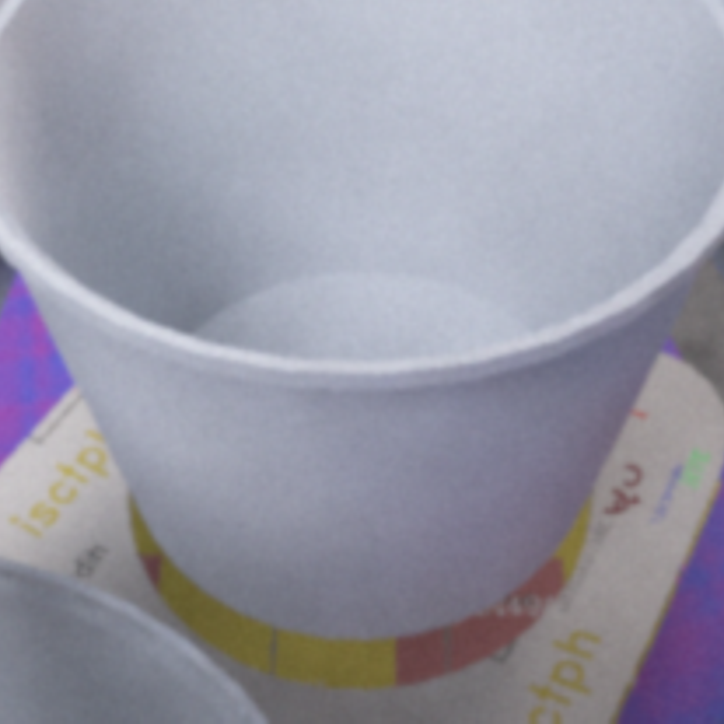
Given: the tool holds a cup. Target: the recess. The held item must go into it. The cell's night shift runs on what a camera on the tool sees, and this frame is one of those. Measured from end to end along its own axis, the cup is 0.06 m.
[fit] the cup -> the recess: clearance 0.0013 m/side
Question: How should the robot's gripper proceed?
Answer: It's lined up and straight, so guide it straight in.
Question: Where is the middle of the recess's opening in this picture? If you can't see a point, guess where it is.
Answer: [360, 484]
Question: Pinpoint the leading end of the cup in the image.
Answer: [361, 438]
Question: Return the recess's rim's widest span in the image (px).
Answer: 464 px
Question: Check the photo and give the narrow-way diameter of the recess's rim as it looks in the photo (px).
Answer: 374 px
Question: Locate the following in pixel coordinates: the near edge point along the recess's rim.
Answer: [358, 689]
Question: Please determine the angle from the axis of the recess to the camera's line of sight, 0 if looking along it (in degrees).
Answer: 33.5 degrees
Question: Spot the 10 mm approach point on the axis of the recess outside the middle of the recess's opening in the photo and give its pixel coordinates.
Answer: [360, 438]
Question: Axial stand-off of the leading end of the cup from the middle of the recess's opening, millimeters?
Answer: 9 mm
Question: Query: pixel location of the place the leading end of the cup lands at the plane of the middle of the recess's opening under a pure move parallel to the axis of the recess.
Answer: [360, 479]
